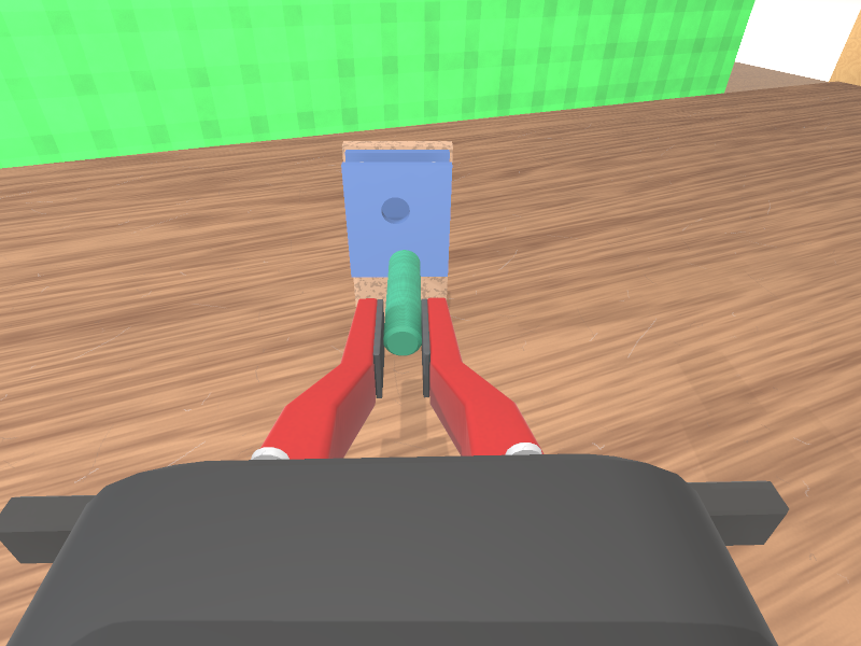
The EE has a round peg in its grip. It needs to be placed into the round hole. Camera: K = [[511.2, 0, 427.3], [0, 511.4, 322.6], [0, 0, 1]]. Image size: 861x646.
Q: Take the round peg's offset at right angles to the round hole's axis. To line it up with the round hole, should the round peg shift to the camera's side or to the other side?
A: the camera's side

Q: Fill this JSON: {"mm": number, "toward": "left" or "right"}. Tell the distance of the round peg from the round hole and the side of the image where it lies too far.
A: {"mm": 3.2, "toward": "right"}
